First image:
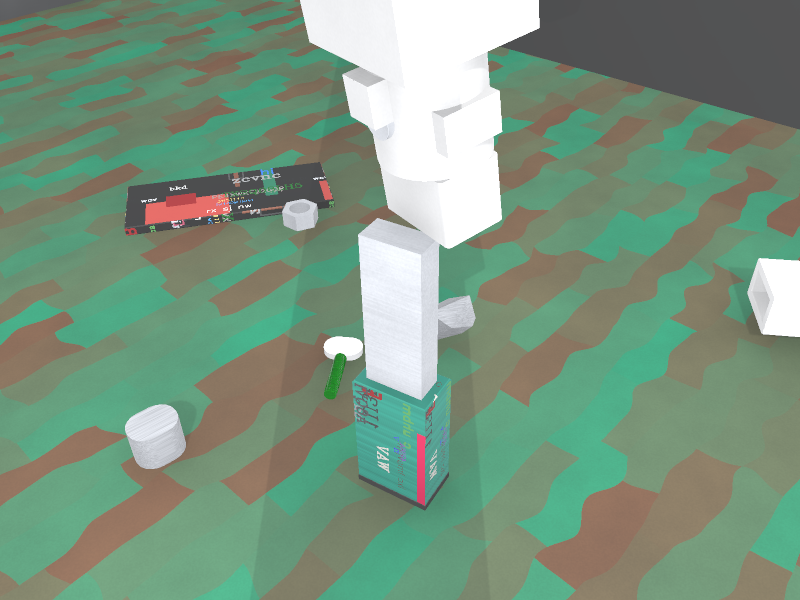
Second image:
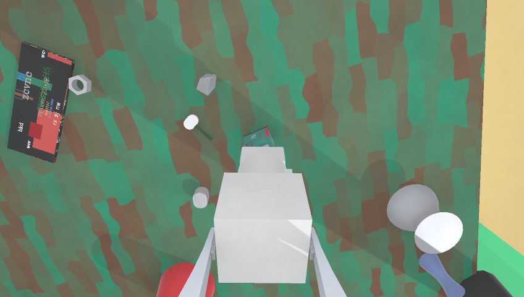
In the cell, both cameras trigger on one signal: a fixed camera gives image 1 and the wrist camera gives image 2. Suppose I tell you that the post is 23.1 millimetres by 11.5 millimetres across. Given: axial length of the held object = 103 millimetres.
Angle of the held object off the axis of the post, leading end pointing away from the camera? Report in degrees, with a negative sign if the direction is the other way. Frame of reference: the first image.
+3
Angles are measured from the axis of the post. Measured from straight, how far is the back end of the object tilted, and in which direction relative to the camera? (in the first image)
3°, toward the camera
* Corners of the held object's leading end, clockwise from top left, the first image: (386, 207), (439, 180), (504, 219), (448, 250)
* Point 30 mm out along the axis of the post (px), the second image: (263, 193)
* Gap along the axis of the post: 2 mm
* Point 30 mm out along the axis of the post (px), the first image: (396, 149)
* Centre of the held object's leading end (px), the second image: (262, 158)
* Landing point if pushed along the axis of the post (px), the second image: (262, 157)
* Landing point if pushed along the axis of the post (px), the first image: (443, 218)
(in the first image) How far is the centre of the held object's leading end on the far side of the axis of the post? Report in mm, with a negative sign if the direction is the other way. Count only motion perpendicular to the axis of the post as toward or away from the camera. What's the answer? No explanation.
+10
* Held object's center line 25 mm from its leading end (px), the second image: (262, 174)
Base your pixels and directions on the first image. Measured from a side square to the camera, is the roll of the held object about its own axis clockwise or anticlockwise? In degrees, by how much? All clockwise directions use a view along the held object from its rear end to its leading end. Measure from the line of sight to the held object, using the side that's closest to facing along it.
33 deg anticlockwise
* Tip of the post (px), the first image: (398, 235)
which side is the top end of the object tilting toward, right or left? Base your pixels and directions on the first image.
left
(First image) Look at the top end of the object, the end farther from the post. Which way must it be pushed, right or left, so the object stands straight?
Right
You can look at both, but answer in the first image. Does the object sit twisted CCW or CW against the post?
It sits twisted 24° CW.
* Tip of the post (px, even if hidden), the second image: (261, 177)
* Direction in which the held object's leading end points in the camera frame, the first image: [0.15, 0.75, 0.64]
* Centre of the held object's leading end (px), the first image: (443, 213)
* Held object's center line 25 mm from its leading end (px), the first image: (434, 145)
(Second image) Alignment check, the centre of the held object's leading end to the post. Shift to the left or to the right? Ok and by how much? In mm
2 mm left
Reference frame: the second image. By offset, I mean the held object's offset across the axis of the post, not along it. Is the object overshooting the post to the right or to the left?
right
